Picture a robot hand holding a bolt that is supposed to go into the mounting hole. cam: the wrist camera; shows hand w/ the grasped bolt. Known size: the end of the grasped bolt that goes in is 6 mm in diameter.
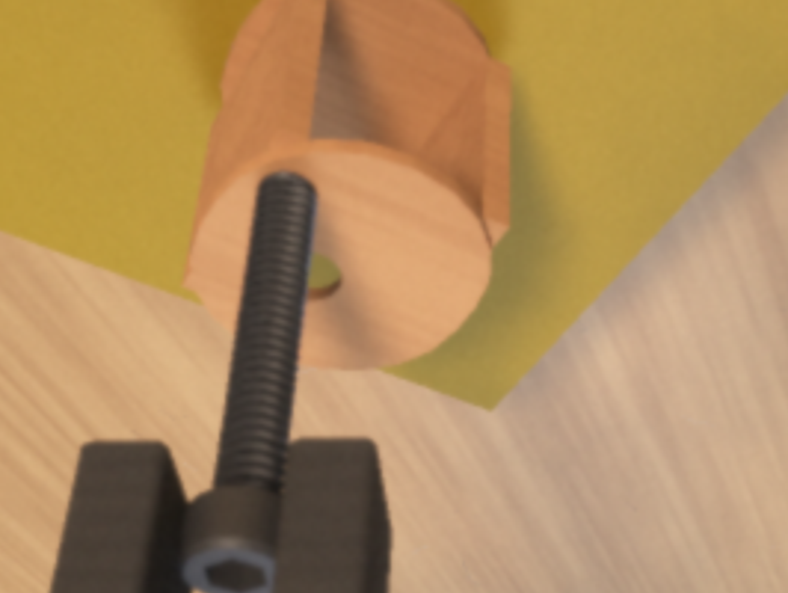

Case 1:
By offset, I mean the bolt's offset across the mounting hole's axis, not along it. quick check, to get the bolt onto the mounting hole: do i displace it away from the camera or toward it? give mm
away from the camera, 11.5 mm
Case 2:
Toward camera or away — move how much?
11.5 mm away from the camera.
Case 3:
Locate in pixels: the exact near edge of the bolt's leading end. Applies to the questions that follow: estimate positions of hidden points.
(290, 169)
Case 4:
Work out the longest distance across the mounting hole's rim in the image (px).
73 px
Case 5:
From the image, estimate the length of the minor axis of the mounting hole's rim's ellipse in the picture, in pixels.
49 px
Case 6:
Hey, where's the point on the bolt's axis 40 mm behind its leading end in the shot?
(241, 539)
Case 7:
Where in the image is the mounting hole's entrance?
(306, 276)
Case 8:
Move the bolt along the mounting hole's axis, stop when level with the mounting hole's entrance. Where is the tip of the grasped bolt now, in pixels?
(287, 190)
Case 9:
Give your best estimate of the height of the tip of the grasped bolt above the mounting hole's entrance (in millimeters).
0.1 mm
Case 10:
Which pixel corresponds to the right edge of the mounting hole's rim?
(342, 281)
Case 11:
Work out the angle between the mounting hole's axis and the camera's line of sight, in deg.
47 degrees
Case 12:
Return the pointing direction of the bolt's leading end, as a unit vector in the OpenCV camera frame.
[-0.02, -0.81, 0.59]
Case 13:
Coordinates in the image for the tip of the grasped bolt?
(287, 191)
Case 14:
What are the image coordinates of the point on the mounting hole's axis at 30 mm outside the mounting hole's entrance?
(277, 518)
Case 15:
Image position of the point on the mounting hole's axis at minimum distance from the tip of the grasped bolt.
(305, 277)
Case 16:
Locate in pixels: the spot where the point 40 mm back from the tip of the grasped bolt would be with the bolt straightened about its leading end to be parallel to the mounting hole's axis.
(241, 539)
